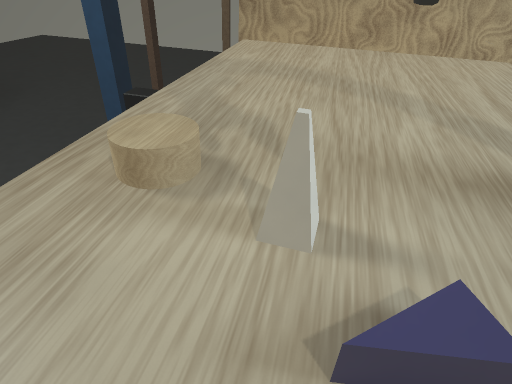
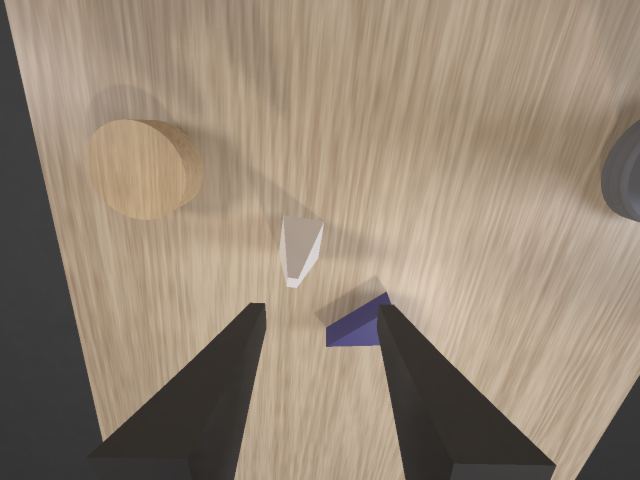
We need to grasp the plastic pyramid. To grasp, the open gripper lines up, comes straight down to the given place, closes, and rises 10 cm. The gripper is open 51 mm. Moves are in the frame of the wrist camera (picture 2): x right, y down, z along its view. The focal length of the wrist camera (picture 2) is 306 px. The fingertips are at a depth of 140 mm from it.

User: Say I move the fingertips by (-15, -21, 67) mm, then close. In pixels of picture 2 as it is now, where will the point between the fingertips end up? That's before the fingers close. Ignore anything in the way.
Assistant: (298, 259)

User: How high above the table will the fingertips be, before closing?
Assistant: 60 mm

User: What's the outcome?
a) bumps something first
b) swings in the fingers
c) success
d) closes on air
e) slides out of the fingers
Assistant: c

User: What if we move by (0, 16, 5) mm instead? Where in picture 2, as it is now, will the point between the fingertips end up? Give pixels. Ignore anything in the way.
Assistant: (321, 345)

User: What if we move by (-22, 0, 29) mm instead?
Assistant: (281, 302)

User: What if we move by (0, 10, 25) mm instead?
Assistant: (321, 322)

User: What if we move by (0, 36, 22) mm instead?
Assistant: (321, 372)

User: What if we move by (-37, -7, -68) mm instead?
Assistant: (167, 355)

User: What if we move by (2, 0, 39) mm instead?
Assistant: (325, 298)

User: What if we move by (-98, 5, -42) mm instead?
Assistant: (15, 362)

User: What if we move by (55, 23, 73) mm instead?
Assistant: (399, 322)
